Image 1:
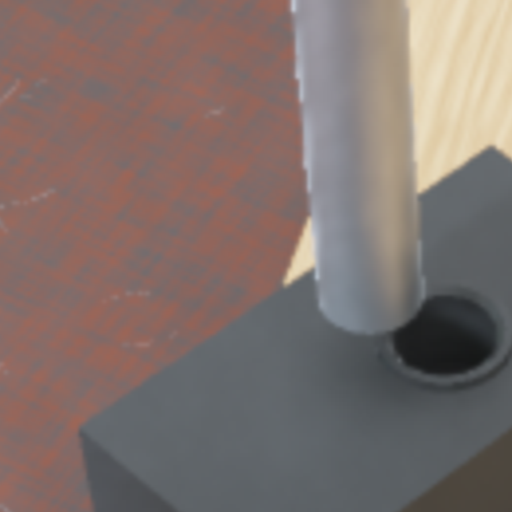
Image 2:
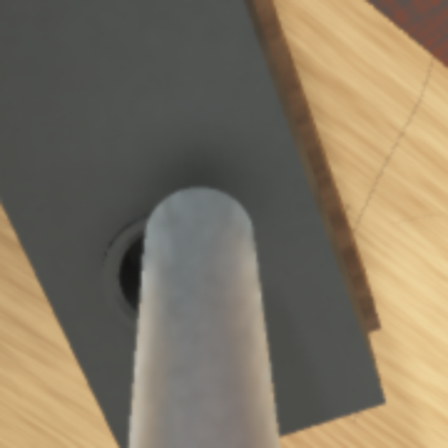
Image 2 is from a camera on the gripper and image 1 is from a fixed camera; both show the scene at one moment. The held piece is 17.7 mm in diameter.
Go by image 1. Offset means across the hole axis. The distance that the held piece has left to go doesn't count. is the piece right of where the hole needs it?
no
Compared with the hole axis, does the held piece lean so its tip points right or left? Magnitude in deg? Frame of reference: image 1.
left, 0.1 degrees
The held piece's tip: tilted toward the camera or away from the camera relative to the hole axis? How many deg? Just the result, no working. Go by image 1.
toward, 1.0 degrees
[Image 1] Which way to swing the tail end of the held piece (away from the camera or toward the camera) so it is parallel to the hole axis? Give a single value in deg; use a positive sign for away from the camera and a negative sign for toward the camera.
-1.0
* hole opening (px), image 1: (444, 330)
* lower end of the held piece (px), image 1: (370, 295)
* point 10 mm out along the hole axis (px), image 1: (442, 290)
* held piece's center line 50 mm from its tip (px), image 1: (355, 73)
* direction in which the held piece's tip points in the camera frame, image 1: [-0.08, 0.56, 0.83]
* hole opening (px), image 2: (170, 280)
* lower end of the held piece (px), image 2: (199, 239)
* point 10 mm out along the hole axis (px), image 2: (169, 304)
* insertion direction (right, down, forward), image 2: [0.00, -0.48, 0.88]
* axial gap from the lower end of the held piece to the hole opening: 8.4 mm
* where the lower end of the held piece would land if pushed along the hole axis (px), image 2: (199, 220)
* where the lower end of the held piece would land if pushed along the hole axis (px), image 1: (372, 328)
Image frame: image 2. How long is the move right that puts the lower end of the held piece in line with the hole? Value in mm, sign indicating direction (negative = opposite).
-4.5
